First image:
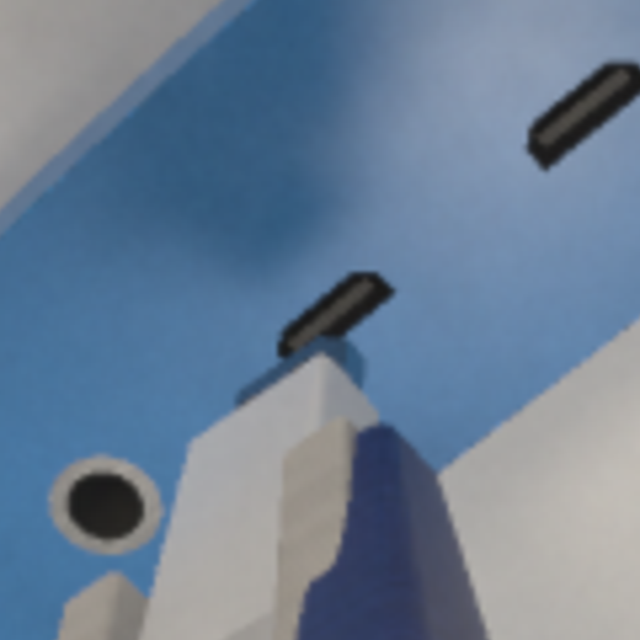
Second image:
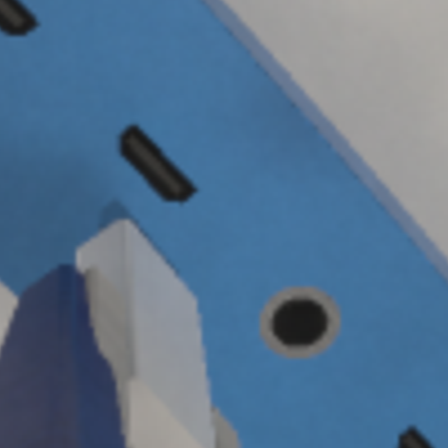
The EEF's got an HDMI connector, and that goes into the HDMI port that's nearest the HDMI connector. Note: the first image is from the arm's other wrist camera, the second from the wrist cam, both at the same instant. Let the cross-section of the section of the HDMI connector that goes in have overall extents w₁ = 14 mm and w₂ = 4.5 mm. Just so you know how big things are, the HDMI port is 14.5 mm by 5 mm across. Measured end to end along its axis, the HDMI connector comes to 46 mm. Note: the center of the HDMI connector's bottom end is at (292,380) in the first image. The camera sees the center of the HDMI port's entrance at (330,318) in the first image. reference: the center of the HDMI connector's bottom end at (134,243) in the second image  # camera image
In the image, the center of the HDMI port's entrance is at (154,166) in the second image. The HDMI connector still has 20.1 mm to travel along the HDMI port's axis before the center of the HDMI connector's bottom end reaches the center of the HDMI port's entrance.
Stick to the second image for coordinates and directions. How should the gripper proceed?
Swing the HDMI connector's back end 2° toward the viewer, pivoting on its leading end. Twist it 4° anticlockwise, as seen from its back end. Shift the HDMI connector 3 mm to the right and 3 mm toward the viewer. Then guide it straight in.
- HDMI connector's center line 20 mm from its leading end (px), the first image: (272,494)
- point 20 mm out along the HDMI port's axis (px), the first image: (323,407)
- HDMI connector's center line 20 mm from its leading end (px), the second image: (140,318)
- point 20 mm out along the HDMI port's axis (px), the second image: (156,223)
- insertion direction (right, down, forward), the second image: [0.05, -0.47, 0.88]
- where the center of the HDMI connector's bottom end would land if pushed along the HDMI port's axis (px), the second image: (134,184)
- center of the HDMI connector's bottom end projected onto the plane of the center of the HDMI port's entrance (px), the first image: (302,292)
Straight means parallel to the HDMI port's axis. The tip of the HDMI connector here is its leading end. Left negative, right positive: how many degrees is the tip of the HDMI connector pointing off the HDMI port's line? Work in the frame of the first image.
2°
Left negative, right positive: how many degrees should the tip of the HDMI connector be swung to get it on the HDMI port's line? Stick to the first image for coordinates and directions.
-2°
